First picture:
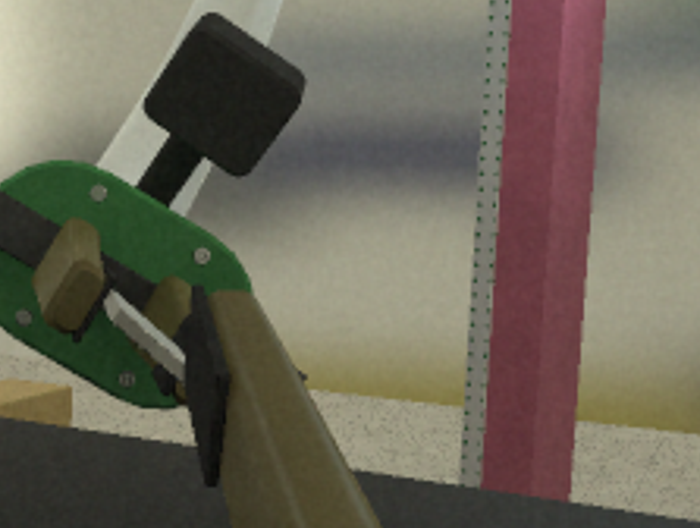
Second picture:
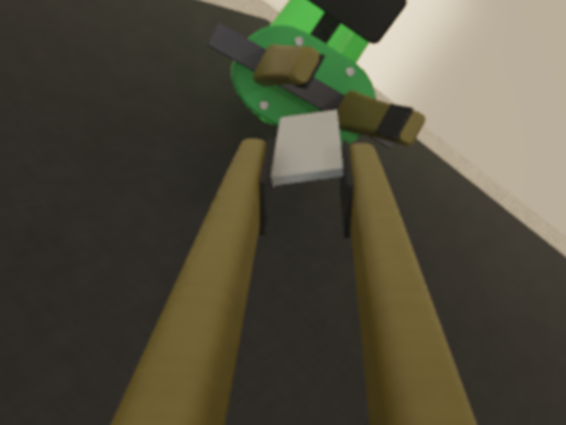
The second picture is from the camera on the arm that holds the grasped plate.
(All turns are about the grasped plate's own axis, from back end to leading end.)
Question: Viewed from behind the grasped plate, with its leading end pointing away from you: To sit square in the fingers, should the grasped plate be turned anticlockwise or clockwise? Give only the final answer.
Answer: clockwise
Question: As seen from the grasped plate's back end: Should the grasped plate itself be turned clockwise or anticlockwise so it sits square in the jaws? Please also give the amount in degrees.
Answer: clockwise, 11°
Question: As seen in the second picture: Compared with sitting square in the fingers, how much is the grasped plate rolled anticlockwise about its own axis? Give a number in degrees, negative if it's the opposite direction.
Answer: 11
